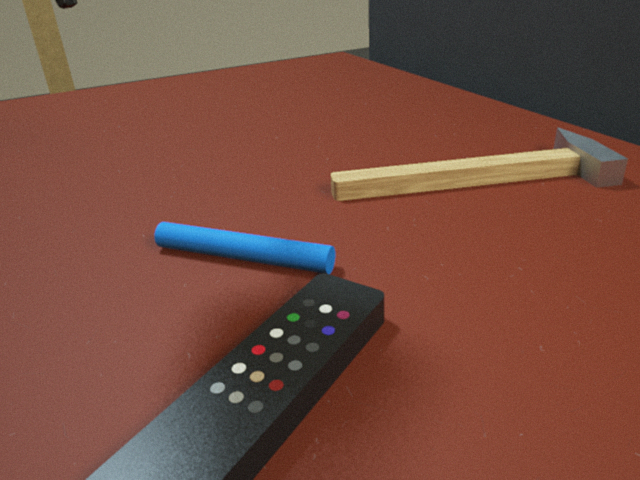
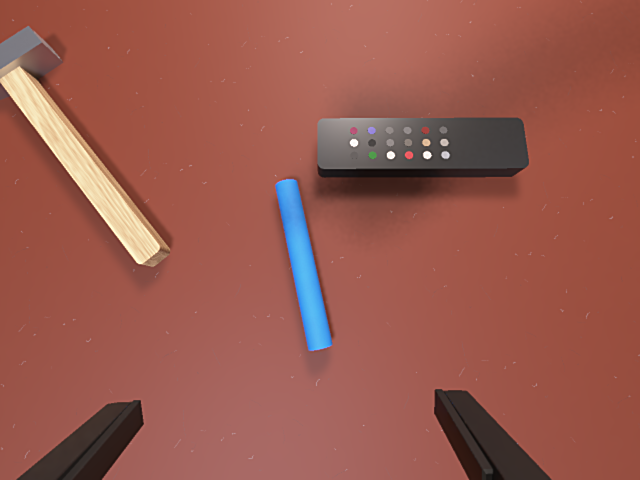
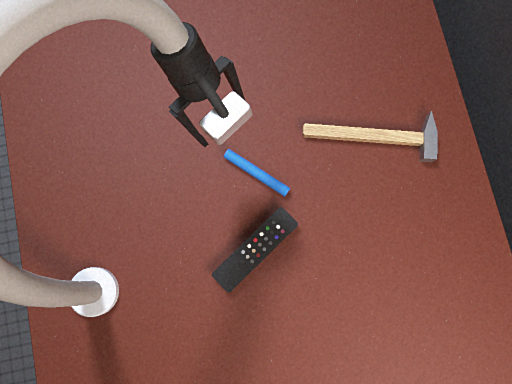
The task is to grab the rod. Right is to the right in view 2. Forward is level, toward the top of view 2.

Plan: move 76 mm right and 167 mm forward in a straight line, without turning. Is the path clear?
Yes
